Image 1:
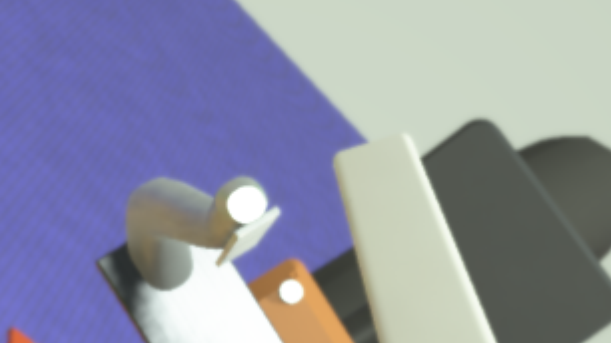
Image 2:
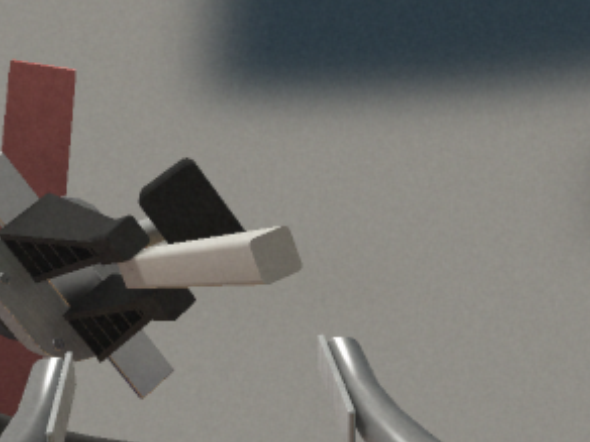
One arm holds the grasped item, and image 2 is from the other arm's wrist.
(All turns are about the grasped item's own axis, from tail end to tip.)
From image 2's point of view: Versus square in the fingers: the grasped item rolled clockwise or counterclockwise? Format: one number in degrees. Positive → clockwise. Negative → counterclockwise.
18

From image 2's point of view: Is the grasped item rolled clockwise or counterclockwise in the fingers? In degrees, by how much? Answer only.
18 degrees clockwise
